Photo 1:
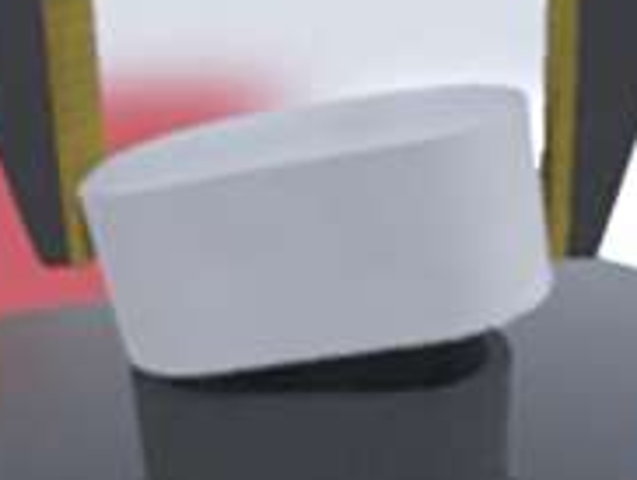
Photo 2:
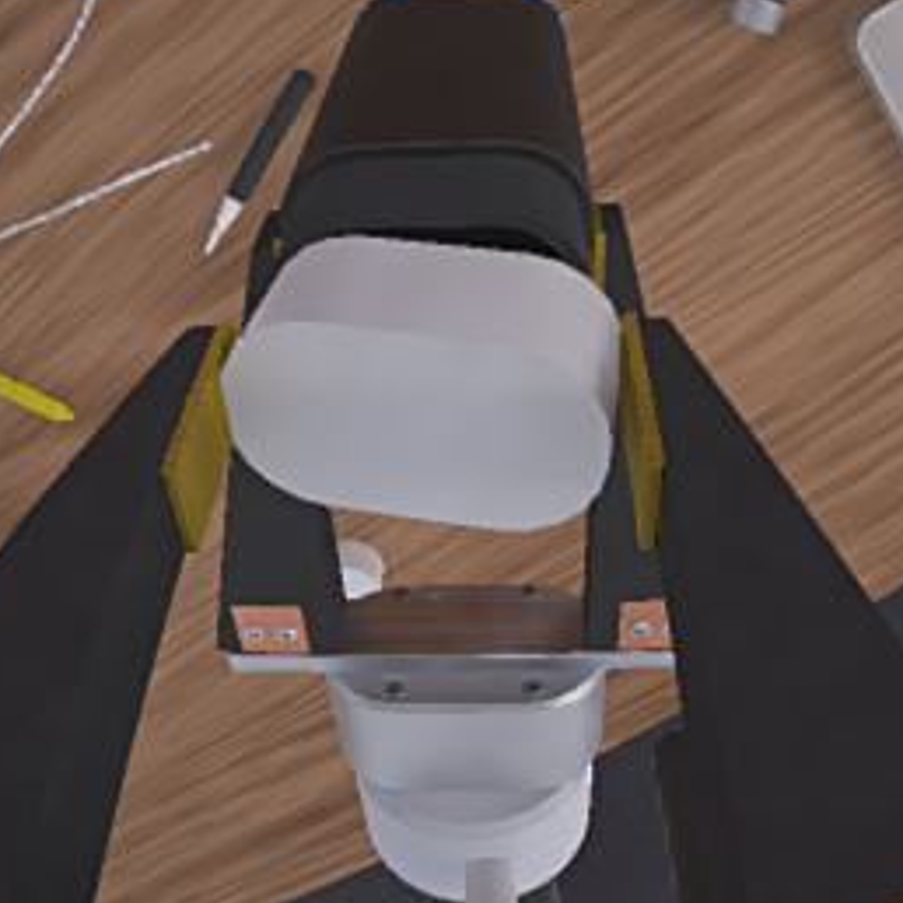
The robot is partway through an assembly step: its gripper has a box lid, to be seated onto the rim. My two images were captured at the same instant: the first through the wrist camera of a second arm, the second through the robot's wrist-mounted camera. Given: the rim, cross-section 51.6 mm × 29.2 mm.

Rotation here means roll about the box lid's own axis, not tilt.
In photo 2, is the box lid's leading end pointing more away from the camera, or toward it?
away
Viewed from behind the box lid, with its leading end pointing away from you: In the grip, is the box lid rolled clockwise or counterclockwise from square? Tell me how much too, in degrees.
clockwise, 3°
